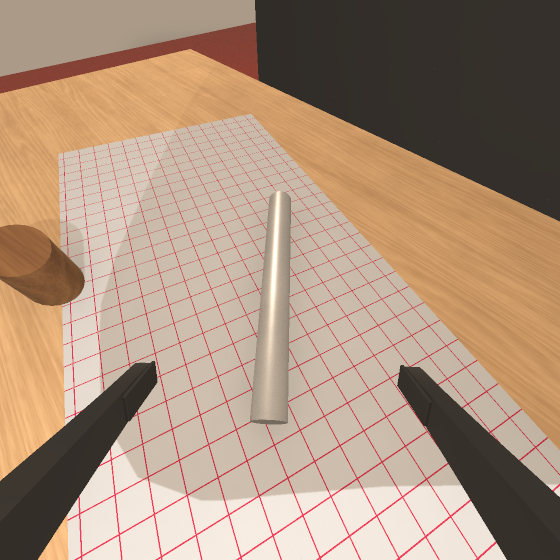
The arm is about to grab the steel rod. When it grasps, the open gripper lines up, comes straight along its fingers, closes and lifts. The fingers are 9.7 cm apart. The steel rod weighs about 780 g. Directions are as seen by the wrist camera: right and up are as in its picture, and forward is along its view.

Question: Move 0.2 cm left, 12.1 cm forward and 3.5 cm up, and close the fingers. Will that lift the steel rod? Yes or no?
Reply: Yes
